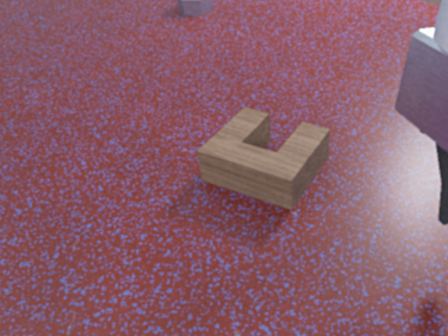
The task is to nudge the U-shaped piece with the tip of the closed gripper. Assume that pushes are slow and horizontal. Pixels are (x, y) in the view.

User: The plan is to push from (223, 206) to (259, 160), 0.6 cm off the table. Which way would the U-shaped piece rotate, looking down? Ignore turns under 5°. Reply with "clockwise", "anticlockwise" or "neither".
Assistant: clockwise
